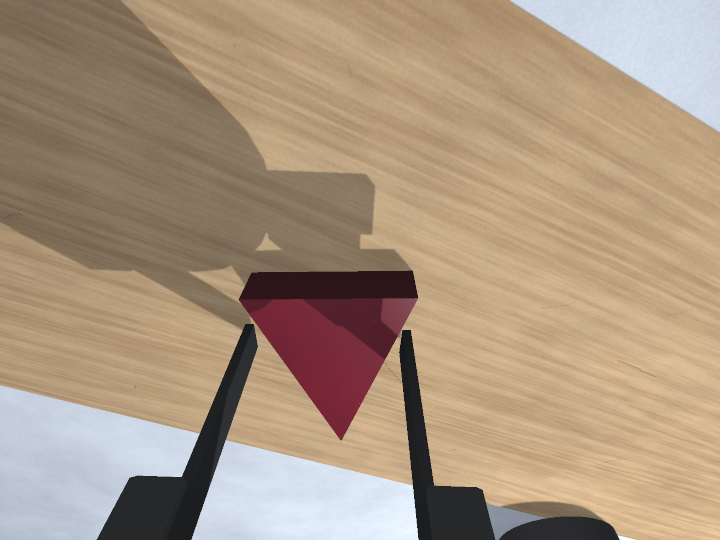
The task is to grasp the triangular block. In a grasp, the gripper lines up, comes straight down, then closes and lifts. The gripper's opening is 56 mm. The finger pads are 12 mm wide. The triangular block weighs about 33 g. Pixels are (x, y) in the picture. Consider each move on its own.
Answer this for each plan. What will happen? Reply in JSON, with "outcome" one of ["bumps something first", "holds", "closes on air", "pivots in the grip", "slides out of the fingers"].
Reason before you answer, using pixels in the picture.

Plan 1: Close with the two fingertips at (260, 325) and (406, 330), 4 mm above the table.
Way in: clear.
The fingers overlap it by 11 mm from their tips.
Width at the pads: 44 mm
Once gripped, the pads press on it about 20° from head-on.
Weight: about 33 g
Center of mass: (334, 342), 4 mm horizontally from the middle of where it's gripped
The pads can hold that.
Answer: {"outcome": "holds"}

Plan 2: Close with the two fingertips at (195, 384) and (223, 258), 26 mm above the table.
Way in: clear.
Between the pads: nothing. They close 10 mm short of it.
Answer: {"outcome": "closes on air"}

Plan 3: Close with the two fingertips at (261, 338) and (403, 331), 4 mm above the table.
Way in: clear.
The fingers overlap it by 12 mm from their tips.
Width at the pads: 42 mm
Once gripped, the pads press on it about 20° from head-on.
Weight: about 33 g
Center of mass: (334, 342), 0 mm horizontally from the middle of where it's gripped
The pads can hold that.
Answer: {"outcome": "holds"}

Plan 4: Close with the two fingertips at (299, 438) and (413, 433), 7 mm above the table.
Way in: clear.
Between the pads: nothing. They close 5 mm to the side of it.
Answer: {"outcome": "closes on air"}

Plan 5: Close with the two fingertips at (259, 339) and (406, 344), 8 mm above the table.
Way in: clear.
The fingers overlap it by 8 mm from their tips.
Width at the pads: 42 mm
Once gripped, the pads press on it about 20° from head-on.
Weight: about 33 g
Center of mass: (334, 342), 1 mm horizontally from the middle of where it's gripped
The pads can hold that.
Answer: {"outcome": "holds"}

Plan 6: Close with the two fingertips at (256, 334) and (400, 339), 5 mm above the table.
Way in: clear.
The fingers overlap it by 11 mm from their tips.
Width at the pads: 42 mm
Once gripped, the pads press on it about 20° from head-on.
Weight: about 33 g
Center of mass: (334, 342), 1 mm horizontally from the middle of where it's gripped
The pads can hold that.
Answer: {"outcome": "holds"}
